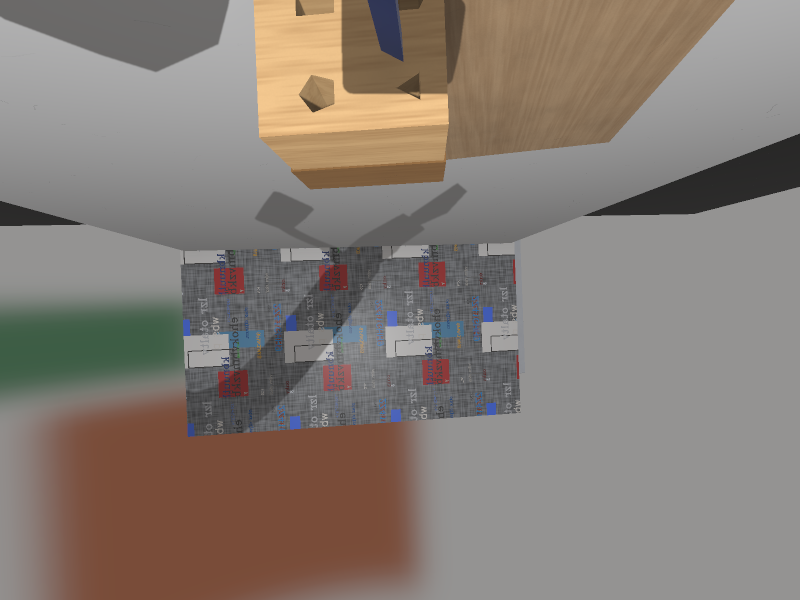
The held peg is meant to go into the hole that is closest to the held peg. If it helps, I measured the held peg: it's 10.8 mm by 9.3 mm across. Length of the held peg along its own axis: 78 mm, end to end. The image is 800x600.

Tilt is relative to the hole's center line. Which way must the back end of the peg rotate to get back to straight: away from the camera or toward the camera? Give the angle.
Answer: Away from the camera, 13°
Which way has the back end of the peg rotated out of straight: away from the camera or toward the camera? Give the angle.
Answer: Toward the camera, 13°
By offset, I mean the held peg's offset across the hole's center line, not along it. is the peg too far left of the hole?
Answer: yes
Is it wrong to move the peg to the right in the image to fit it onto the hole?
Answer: No
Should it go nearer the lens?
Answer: Yes
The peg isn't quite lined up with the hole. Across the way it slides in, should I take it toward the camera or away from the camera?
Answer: toward
